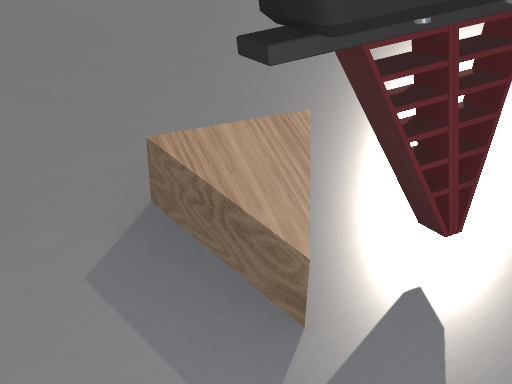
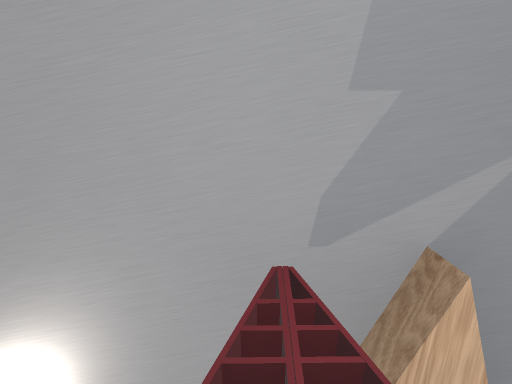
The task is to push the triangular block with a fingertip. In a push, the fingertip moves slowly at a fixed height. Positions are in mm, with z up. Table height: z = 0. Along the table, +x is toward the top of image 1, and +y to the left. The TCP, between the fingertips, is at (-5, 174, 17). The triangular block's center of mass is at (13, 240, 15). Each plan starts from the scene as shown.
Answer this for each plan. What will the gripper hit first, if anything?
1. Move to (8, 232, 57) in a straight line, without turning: Nothing
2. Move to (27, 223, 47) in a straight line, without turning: Nothing
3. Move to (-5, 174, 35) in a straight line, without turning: Nothing
